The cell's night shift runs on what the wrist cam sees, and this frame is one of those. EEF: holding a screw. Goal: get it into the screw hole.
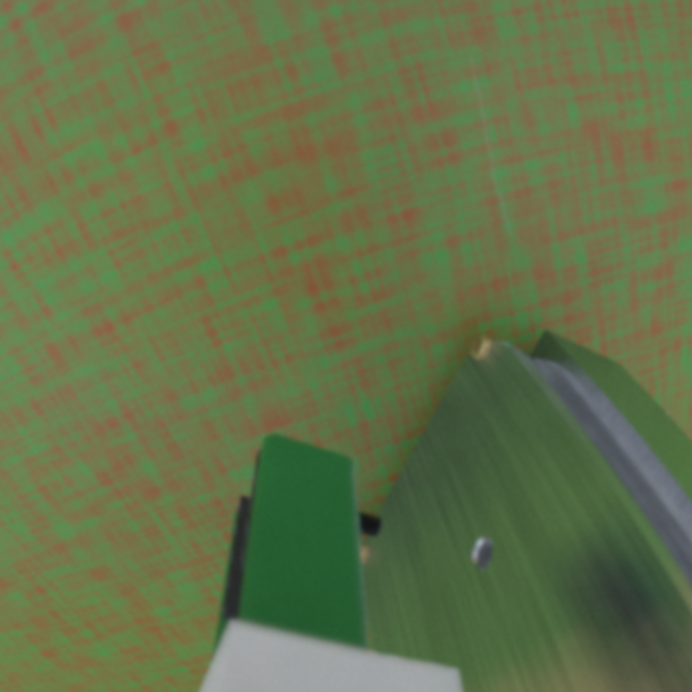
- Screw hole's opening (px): (482, 553)
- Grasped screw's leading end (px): (377, 527)
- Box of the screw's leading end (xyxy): [372, 516, 382, 537]
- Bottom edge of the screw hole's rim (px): (479, 567)
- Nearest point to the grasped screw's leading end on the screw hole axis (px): (379, 532)
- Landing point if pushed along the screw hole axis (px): (480, 548)
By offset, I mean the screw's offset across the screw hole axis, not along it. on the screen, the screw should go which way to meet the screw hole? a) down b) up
a
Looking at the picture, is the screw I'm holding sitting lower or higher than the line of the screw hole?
higher
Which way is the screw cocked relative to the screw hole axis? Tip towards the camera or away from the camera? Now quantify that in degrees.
Can't tell exactly from this view: probably between 23 degrees towards and 5 degrees away. A closer look or another angle would help.
